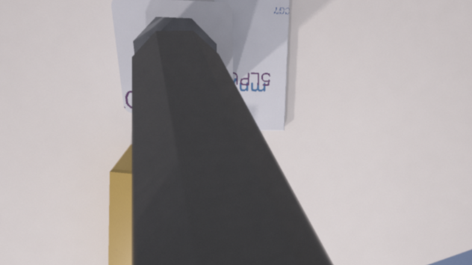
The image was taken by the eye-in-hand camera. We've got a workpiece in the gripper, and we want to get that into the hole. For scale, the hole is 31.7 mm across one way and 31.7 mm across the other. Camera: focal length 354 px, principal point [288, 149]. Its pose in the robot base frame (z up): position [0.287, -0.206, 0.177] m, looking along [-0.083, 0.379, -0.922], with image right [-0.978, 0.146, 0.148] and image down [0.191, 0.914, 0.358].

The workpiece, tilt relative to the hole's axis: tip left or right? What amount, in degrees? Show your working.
Tip at [178, 71]
50 mm back along its center line: [196, 141]
If it were straight, that would be at [151, 102]
The difference has a component of 38.9 px right
At about 3.9 px/mm, that's 38.9 / 3.9 = 10.0 mm
Its rear end leans asin(10.0 / 50) = 12° that way, so its tip points left
Answer: Left, 12 deg
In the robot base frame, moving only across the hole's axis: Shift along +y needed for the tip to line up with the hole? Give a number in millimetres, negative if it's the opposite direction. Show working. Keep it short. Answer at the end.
Move right ≈ -1.4 mm, along [-0.99, 0.15, 0.00]
Move toward the bottom of the picture ≈ -3.6 mm, along [0.15, 0.99, 0.00]
y: -1.4 × 0.15 + -3.6 × 0.99 = -3.8 mm
Answer: -3.8
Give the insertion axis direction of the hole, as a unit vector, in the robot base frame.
[0.00, 0.00, -1.00]
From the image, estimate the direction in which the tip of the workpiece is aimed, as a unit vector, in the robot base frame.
[0.16, -0.26, -0.95]
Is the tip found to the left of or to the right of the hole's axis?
Right
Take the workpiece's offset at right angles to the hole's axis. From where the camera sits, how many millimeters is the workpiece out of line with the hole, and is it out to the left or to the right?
1.4 mm, to the right
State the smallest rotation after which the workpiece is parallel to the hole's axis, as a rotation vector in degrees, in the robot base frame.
[15, 9, 0]
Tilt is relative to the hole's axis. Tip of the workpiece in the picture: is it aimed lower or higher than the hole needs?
higher
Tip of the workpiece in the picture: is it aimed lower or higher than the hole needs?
higher
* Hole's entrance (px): [176, 59]
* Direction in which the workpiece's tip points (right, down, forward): [-0.34, -0.55, 0.76]
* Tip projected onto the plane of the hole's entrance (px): [181, 68]
